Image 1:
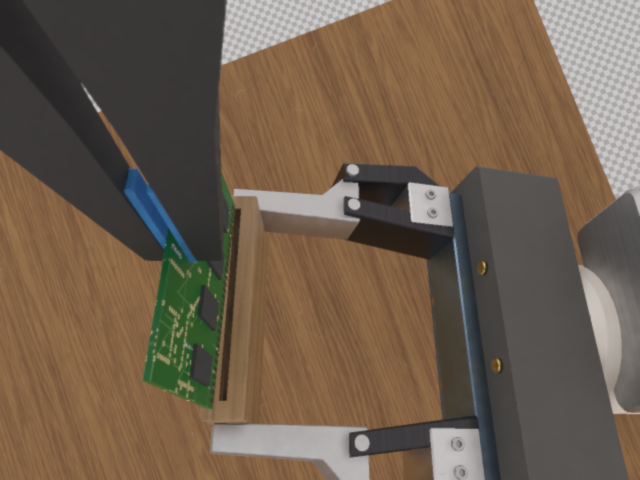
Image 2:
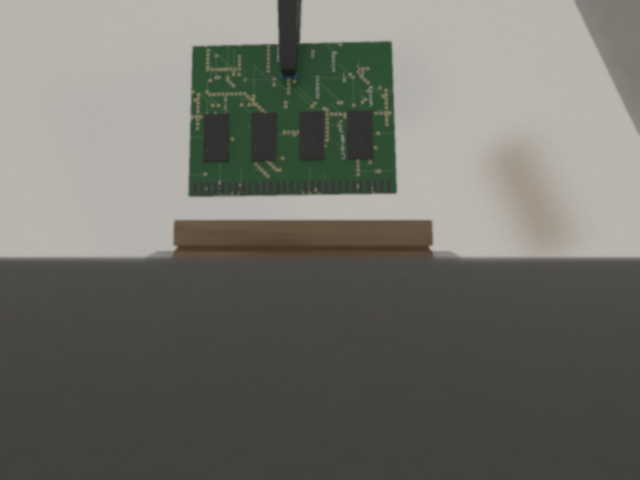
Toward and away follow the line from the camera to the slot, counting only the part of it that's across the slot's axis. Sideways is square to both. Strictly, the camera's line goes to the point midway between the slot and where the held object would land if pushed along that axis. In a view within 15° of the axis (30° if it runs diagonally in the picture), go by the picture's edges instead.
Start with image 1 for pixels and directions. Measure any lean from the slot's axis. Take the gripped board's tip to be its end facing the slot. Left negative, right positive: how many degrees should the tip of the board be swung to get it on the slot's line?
-2°

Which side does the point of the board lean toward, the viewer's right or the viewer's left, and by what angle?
The viewer's right, 2°

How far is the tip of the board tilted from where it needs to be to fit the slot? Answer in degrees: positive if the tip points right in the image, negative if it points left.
+2°

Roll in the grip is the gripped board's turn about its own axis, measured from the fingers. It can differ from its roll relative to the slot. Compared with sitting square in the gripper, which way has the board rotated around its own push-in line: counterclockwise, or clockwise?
It has rotated clockwise, by 2 degrees.

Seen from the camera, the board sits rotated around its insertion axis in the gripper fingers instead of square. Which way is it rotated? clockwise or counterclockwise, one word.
clockwise

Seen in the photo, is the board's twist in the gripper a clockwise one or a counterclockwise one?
It's a clockwise twist.

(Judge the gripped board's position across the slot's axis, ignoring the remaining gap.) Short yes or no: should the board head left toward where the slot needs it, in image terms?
No

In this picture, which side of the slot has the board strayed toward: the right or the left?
It has strayed toward the left.

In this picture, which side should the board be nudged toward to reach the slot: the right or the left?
It should be nudged toward the right.

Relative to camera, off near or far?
Near

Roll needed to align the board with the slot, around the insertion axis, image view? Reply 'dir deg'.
ccw 2

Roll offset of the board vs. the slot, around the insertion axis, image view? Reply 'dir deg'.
cw 2

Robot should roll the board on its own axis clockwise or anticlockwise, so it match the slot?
anticlockwise
